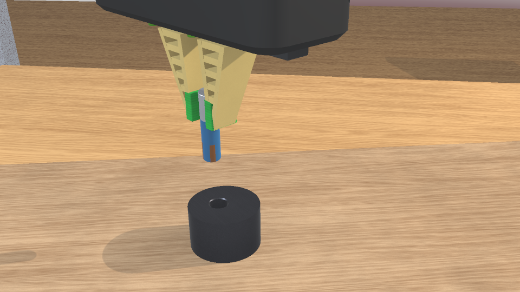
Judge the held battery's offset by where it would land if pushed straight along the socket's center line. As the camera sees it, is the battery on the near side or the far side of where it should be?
the far side
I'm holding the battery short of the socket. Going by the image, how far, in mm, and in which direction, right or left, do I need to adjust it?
2.4 mm, right
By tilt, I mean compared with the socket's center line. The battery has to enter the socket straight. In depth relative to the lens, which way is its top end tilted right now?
Toward the lens
